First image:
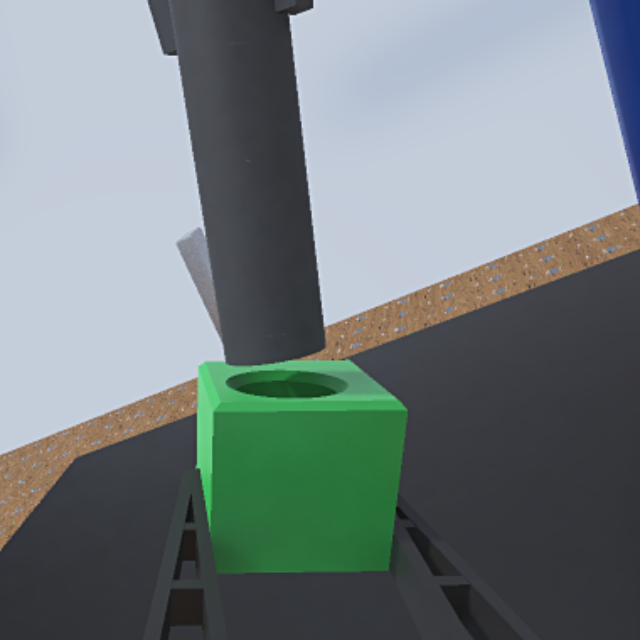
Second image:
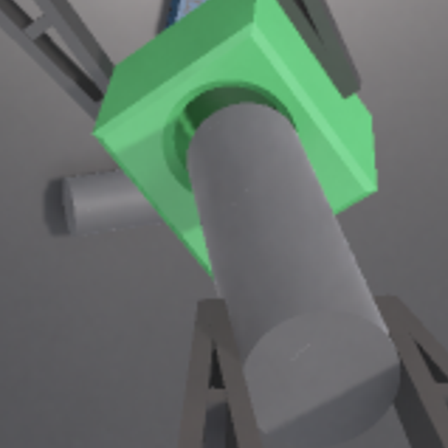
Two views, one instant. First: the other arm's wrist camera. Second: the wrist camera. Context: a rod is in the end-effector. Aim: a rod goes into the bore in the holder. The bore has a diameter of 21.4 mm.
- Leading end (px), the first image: (275, 353)
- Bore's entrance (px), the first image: (286, 383)
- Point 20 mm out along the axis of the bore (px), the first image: (292, 284)
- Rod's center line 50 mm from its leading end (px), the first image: (239, 89)
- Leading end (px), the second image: (243, 158)
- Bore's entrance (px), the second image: (229, 143)
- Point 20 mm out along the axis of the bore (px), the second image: (223, 192)
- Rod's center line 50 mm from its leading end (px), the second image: (286, 281)
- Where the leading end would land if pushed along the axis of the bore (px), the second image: (245, 144)
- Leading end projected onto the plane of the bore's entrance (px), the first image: (273, 381)
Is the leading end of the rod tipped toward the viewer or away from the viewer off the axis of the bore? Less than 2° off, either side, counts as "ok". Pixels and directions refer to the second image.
Away
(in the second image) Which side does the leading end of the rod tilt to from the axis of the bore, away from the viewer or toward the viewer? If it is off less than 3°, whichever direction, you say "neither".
Away
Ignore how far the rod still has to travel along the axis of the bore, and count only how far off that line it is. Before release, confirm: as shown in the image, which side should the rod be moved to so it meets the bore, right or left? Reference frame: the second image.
Left
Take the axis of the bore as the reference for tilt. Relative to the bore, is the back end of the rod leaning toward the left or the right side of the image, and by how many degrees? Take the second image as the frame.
Toward the right side, 10 degrees
